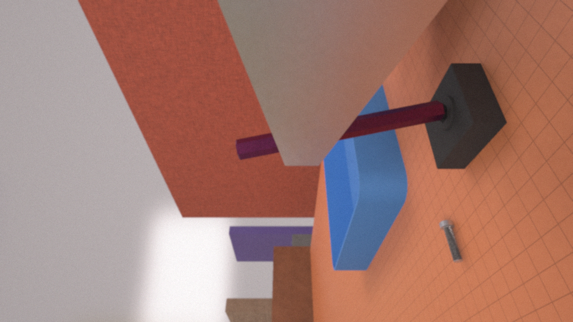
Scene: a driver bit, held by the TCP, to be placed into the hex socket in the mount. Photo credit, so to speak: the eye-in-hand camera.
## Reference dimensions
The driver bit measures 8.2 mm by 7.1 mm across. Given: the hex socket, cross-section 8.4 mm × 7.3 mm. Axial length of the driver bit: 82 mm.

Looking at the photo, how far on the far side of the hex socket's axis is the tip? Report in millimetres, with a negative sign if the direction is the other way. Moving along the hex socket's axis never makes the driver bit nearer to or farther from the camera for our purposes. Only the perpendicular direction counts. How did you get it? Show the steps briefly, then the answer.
Tip at [440, 110], hex socket at [442, 113]
Gap along the axis ≈ 3.0 mm
Pushed straight in, it lands at [447, 110]
Its miss has a component of 4.6 px to the near side
Scale that way ≈ 1.17 px/mm
Offset = 4.6 / 1.17 = 3.9 mm
Answer: -3.9

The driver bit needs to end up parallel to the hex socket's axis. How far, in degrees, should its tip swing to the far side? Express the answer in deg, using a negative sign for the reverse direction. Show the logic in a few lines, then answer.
If it were straight, the driver bit would be seen about 65° from end-on
It's seen about 62° from end-on
Its rear end leans 65 - 62 = 3° to the near side, so its tip points to the far side
Answer: -3

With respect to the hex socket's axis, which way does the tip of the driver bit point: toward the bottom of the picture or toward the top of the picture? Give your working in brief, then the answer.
Tip at [440, 110]
50 mm back along its center line: [318, 134]
If it were straight, that would be at [315, 110]
The difference has a component of 23.7 px toward the bottom of the picture
At about 2.54 px/mm, that's 23.7 / 2.54 = 9.3 mm
Its rear end leans asin(9.3 / 50) = 11° that way, so its tip points toward the top of the picture
Answer: Up

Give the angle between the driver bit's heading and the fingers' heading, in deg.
94°

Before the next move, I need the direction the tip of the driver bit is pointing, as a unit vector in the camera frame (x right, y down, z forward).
[0.98, -0.20, 0.04]
